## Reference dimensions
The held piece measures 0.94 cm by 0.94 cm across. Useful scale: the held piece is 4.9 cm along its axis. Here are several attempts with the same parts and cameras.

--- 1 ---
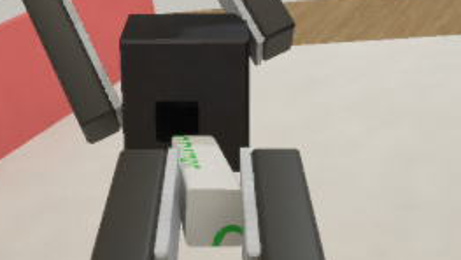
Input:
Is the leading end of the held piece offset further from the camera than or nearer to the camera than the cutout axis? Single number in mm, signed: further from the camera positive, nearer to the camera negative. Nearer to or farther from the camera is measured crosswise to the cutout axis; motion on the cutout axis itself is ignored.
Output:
4

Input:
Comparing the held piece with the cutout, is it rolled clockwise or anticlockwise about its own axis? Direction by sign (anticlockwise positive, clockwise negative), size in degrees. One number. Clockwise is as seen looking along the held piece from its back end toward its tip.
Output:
-3

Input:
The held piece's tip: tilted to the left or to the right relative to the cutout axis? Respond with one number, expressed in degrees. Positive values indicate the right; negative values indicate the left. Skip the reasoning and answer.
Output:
-5

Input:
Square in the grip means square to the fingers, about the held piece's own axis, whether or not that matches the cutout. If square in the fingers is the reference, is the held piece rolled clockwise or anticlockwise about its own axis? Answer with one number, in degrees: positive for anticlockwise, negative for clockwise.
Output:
-3

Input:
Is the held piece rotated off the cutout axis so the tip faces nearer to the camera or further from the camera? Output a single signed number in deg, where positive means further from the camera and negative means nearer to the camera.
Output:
13
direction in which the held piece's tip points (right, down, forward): [-0.08, -0.05, 1.00]

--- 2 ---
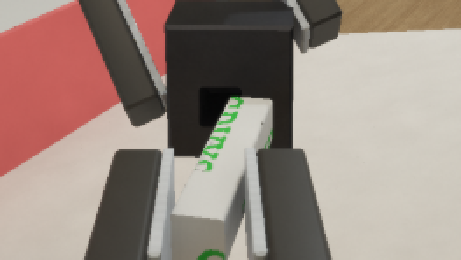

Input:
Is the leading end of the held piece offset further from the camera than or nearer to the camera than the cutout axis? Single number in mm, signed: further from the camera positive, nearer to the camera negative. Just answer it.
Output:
-2

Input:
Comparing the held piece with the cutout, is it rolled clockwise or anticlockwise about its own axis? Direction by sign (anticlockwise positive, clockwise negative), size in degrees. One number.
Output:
0

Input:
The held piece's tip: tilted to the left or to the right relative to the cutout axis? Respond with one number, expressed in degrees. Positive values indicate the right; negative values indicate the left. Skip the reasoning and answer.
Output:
8

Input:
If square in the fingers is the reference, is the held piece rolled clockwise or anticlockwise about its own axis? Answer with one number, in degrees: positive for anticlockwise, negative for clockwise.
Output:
0

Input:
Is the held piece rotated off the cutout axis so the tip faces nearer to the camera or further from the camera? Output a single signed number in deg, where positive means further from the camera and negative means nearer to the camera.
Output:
-4
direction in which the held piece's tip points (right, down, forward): [0.24, -0.31, 0.92]

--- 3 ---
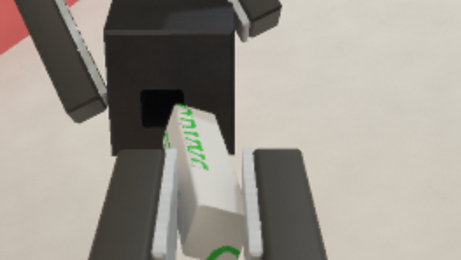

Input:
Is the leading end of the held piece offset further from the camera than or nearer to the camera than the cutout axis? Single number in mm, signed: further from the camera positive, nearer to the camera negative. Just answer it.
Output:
-1

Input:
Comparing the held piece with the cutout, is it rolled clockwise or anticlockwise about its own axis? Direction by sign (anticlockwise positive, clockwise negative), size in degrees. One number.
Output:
-20

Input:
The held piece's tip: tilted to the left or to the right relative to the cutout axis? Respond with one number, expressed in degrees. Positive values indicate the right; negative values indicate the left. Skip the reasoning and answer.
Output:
-6

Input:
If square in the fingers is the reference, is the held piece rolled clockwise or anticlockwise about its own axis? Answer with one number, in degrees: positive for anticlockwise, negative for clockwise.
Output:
-20

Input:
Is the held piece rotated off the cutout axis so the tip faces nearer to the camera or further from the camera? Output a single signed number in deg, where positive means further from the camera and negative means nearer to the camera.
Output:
10
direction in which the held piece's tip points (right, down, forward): [-0.10, -0.24, 0.97]

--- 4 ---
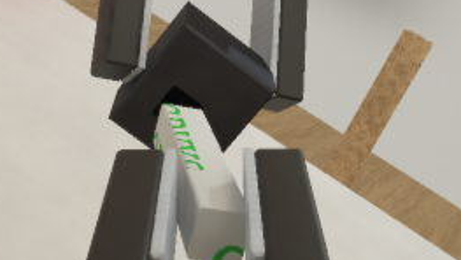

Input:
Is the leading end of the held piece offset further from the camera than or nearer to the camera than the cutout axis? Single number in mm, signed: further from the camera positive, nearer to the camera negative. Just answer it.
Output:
-7

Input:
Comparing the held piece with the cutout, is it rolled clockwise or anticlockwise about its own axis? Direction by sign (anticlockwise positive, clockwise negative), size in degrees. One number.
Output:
24

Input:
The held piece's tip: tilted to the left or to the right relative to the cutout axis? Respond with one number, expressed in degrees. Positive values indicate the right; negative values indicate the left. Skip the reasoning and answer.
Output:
-10

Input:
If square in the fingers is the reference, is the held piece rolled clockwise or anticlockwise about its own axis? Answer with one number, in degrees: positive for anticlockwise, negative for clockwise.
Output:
-15
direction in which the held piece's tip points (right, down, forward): [-0.16, -0.25, 0.95]

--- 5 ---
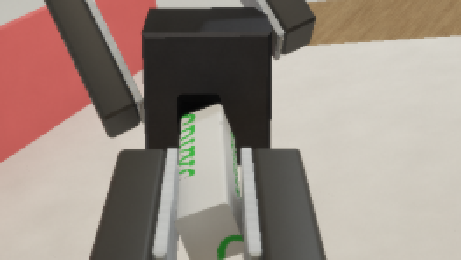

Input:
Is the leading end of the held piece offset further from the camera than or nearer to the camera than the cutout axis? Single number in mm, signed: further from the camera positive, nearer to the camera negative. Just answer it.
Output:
0

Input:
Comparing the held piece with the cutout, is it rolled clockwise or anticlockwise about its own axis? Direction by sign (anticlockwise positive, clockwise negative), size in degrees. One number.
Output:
20

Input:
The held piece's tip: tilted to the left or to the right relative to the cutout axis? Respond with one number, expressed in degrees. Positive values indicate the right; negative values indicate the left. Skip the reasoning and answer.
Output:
-1

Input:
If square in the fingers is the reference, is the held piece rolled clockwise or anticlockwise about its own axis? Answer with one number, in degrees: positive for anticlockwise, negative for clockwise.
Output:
20

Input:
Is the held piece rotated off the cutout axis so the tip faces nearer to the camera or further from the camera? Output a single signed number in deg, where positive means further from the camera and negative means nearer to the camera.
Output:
1
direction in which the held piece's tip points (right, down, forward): [0.00, -0.23, 0.97]

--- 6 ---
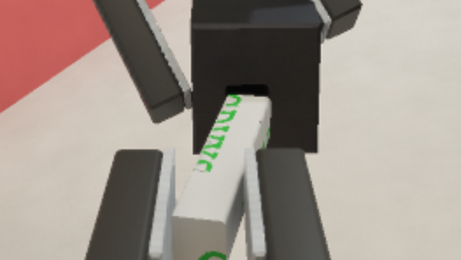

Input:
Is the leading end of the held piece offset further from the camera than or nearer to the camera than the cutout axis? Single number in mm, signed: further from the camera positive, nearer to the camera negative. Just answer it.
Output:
-2

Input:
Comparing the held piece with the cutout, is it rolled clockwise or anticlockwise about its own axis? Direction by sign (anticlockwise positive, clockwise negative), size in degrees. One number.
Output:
0

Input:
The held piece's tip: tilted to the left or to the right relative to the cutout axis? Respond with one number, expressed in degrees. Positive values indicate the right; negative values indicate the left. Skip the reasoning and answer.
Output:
12

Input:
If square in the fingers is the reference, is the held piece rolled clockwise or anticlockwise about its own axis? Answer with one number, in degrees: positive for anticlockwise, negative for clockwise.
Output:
0
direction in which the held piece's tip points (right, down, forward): [0.22, -0.33, 0.92]

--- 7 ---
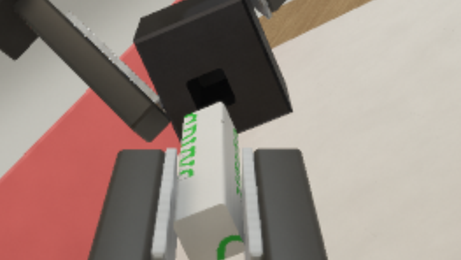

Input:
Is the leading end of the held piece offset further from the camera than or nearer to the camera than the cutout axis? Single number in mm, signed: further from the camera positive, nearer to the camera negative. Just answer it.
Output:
0

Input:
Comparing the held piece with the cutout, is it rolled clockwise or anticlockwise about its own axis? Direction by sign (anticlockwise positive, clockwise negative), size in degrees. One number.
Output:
0

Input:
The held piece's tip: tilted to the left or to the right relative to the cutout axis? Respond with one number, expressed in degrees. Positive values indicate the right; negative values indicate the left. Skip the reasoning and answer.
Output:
0

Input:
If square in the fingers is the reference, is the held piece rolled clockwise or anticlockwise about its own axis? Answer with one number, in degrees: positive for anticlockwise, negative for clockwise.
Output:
22

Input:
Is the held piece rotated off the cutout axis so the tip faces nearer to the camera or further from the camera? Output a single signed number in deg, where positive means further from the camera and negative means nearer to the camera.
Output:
0
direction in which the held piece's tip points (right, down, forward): [0.02, -0.24, 0.97]

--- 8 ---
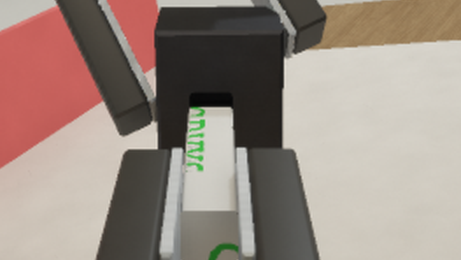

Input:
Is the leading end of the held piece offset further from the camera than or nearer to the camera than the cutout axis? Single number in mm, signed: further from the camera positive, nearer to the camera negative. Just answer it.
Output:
0

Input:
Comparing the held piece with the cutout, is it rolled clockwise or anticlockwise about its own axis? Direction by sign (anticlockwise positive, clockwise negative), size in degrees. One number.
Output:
0

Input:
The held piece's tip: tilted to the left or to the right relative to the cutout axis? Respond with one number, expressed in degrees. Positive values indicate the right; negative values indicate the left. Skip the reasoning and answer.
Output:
0

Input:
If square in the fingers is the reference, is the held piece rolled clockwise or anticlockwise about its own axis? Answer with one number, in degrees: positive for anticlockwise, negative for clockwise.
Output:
0

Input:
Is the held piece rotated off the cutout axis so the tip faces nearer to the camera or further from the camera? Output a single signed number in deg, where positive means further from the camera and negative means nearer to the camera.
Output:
0
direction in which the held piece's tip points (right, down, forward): [0.02, -0.25, 0.97]
